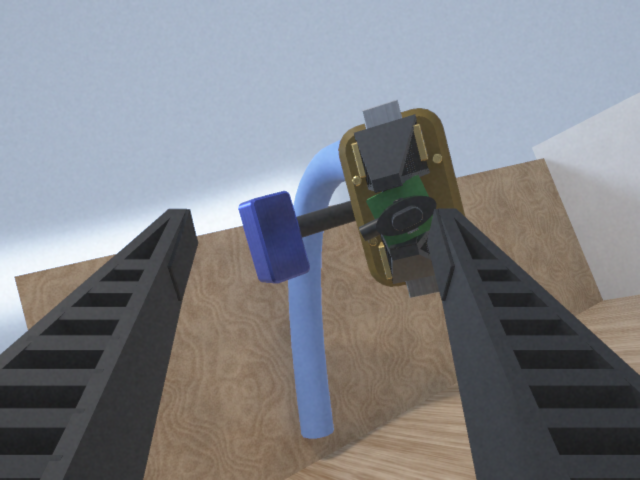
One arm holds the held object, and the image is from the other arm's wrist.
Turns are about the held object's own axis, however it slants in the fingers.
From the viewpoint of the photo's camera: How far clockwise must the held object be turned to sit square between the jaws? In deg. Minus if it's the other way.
12
